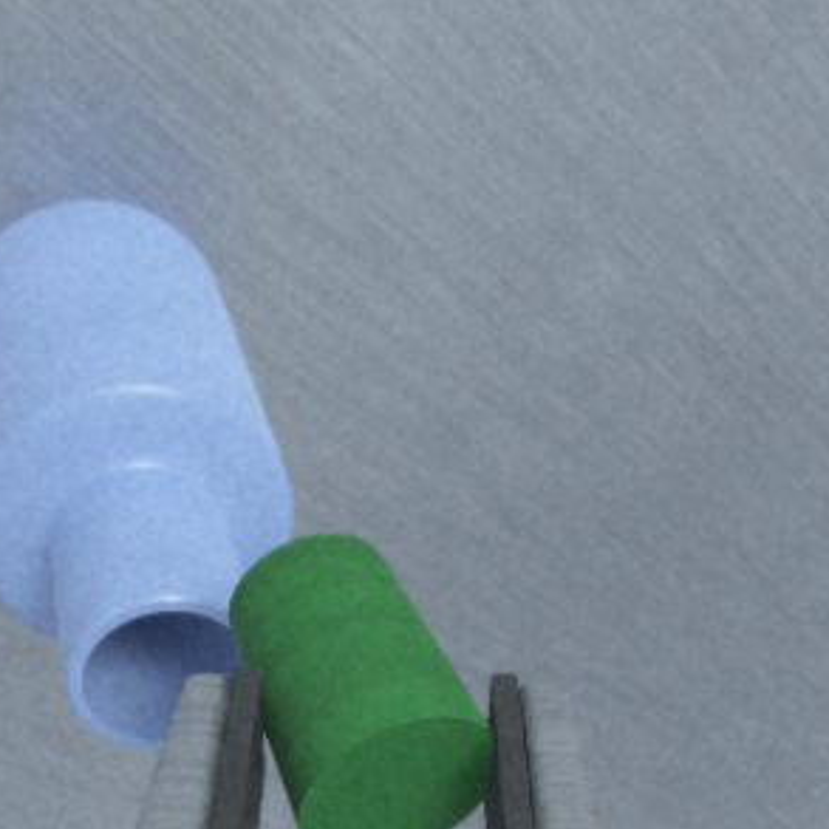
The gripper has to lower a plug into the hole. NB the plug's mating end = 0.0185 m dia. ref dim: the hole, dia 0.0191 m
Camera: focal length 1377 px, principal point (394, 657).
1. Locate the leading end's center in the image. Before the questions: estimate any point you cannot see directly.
(309, 597)

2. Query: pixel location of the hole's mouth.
(166, 677)

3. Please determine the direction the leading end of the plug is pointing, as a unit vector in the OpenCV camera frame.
[-0.36, -0.70, 0.62]

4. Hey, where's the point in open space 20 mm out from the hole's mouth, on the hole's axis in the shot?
(191, 800)

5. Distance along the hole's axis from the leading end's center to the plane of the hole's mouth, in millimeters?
12.4 mm

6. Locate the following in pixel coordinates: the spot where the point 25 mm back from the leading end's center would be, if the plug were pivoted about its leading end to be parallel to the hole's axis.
(367, 766)

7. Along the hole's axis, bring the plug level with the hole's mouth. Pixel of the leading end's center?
(285, 529)

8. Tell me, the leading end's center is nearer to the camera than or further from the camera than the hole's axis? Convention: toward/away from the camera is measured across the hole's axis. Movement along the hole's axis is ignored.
Nearer

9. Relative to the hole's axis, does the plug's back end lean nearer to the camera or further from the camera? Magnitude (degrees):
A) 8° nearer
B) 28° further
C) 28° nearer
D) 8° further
D

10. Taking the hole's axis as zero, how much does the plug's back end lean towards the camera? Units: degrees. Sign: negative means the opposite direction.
-8

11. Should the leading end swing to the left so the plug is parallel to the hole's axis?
No

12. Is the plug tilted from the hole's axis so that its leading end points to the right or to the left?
Left
